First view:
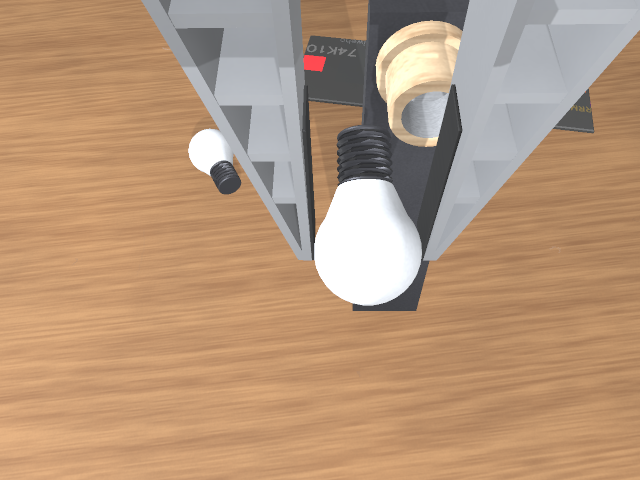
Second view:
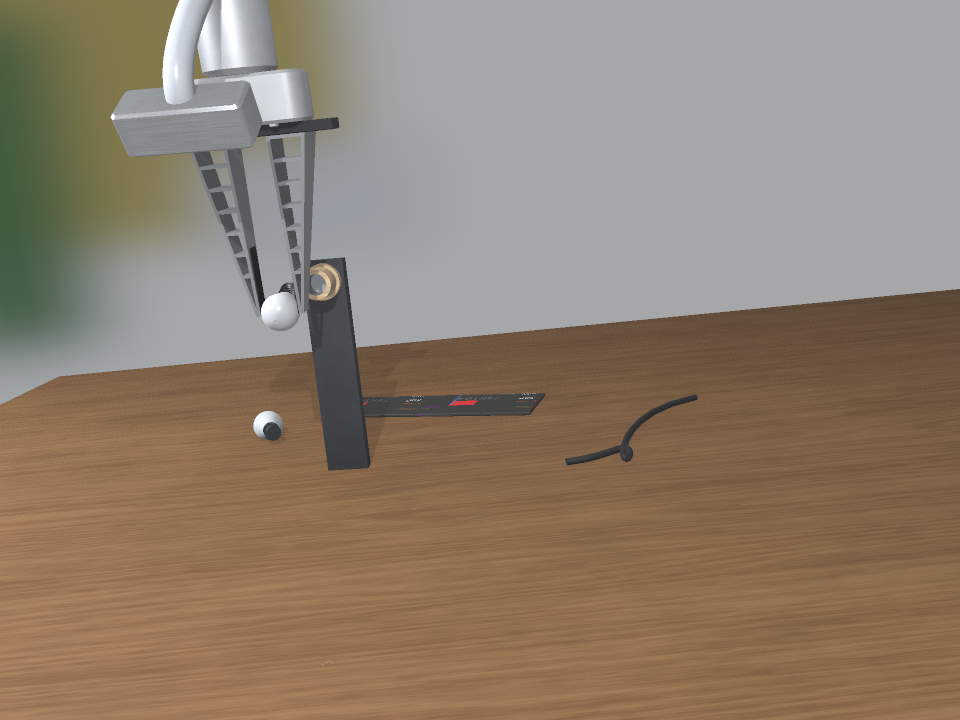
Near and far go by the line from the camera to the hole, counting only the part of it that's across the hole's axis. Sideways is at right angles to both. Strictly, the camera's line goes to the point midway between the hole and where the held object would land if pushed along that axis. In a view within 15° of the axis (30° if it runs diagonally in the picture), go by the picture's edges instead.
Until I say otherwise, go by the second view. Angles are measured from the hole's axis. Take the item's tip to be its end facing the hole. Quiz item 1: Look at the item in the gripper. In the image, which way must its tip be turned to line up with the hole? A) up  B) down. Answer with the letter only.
B
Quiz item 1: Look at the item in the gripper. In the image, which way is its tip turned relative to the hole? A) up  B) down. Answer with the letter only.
A
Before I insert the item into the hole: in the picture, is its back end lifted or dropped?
Dropped
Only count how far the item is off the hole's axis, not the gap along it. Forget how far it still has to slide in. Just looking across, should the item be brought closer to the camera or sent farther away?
closer
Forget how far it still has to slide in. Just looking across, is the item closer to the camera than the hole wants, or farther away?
farther away
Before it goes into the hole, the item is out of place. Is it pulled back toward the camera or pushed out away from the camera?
Pushed out
